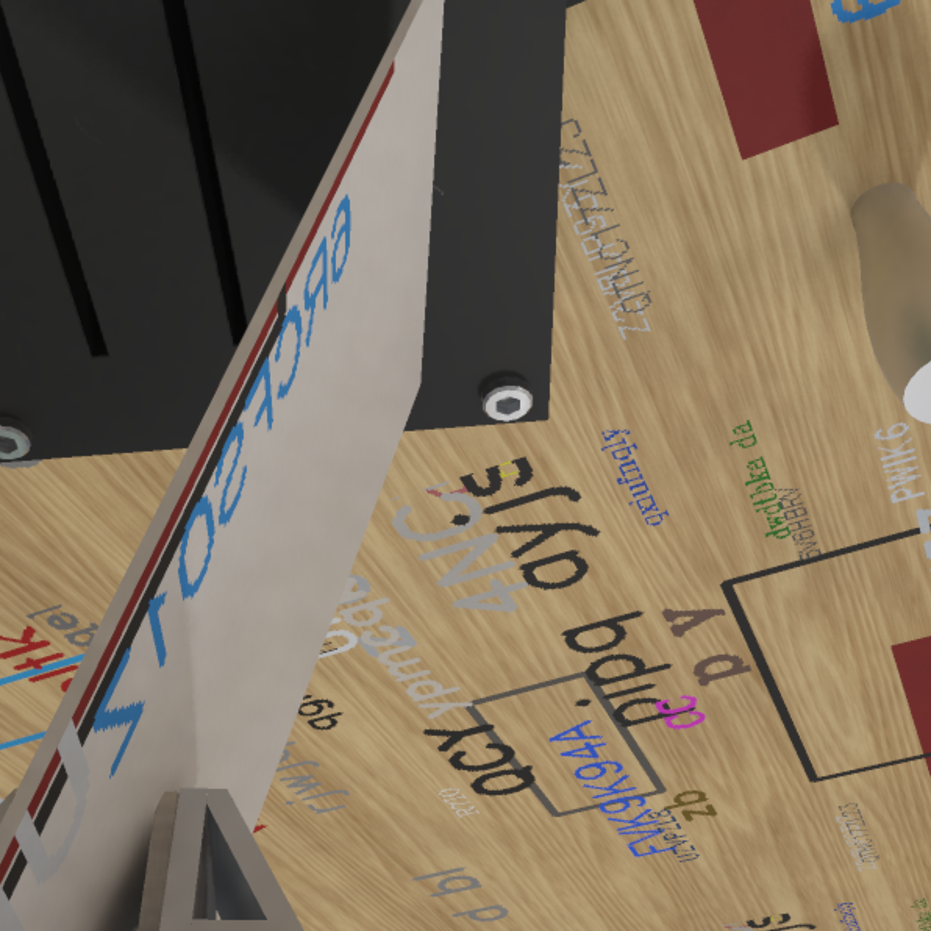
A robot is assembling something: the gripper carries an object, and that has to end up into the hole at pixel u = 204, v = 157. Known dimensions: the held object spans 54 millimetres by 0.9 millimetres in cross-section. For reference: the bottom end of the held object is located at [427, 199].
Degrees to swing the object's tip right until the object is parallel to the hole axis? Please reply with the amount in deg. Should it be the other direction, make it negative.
-19
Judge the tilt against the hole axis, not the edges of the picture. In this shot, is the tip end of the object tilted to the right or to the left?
It's tilted to the right.
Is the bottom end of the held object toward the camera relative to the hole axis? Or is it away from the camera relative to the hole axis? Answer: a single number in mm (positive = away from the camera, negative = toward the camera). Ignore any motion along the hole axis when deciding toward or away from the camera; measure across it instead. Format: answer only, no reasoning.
-2.3
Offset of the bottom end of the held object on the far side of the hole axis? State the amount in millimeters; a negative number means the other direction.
-2.3
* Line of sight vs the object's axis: 42°
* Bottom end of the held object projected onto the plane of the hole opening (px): [421, 137]
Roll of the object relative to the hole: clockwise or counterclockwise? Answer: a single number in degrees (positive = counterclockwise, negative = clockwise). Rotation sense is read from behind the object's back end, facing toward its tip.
-5
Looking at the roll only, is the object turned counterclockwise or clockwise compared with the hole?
Clockwise
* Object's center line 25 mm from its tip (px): [353, 377]
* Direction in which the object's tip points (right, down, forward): [0.30, -0.75, 0.59]
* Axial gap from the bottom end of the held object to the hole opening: 10.4 mm
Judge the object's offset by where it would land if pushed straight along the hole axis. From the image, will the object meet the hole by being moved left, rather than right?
Yes
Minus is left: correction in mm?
-22.8 mm
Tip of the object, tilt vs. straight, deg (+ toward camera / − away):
2°
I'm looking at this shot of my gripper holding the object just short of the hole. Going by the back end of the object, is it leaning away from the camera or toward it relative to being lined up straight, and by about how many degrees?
Away from the camera, 2°
